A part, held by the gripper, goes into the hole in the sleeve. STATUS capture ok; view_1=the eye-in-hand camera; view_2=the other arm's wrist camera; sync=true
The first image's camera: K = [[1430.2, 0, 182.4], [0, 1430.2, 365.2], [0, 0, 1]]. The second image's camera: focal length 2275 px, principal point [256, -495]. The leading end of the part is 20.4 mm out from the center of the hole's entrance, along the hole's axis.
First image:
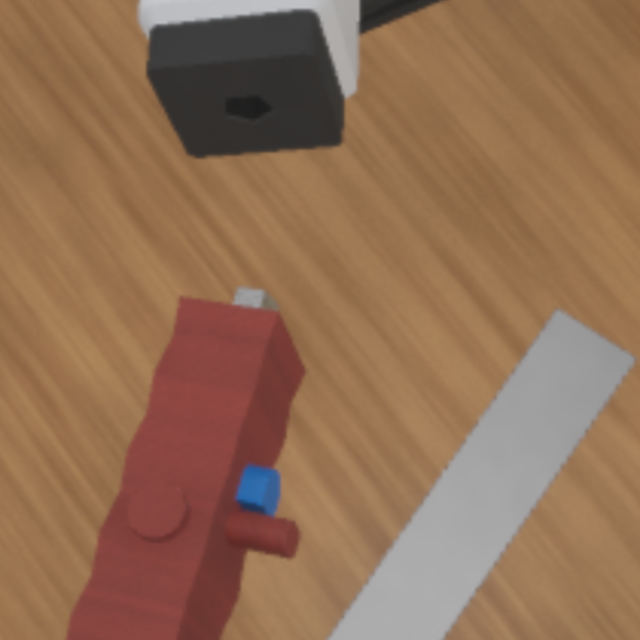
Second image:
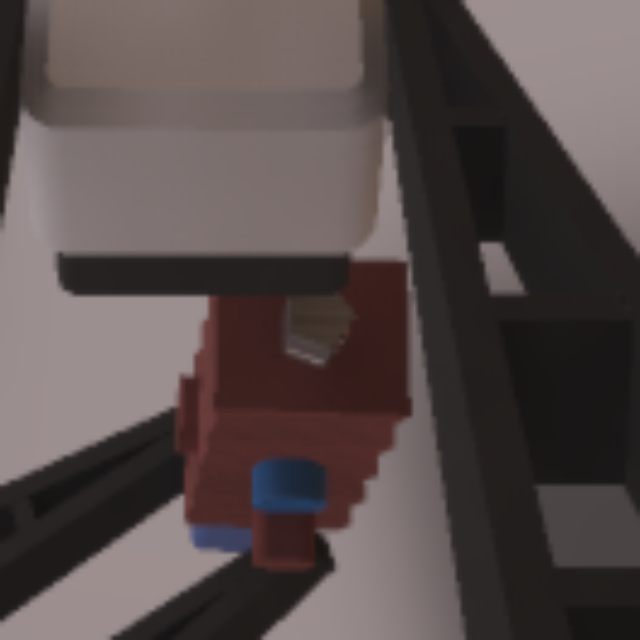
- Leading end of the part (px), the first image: [256, 297]
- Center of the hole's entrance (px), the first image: [247, 109]
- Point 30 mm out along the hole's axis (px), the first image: [233, 342]
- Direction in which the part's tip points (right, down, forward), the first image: [0.30, -0.89, 0.36]
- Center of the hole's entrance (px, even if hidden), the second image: [204, 168]
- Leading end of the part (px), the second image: [319, 314]
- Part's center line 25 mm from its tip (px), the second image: [288, 399]
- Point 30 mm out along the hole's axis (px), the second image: [202, 375]
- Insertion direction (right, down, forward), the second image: [0.02, -0.75, -0.66]
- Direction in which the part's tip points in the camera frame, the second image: [0.09, -0.58, -0.81]
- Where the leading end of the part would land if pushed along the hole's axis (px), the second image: [330, 168]
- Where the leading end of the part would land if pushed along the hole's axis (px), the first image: [264, 148]

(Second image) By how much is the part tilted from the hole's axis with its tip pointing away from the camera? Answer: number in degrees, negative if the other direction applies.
-13

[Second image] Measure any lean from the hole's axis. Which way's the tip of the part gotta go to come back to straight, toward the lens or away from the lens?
Away

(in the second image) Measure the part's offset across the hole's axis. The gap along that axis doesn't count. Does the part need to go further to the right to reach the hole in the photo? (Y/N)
N

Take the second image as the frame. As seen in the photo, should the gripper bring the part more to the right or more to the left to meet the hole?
It should bring it more to the left.

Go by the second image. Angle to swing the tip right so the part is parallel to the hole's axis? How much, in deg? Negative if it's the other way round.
-4

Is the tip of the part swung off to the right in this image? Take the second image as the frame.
Yes.
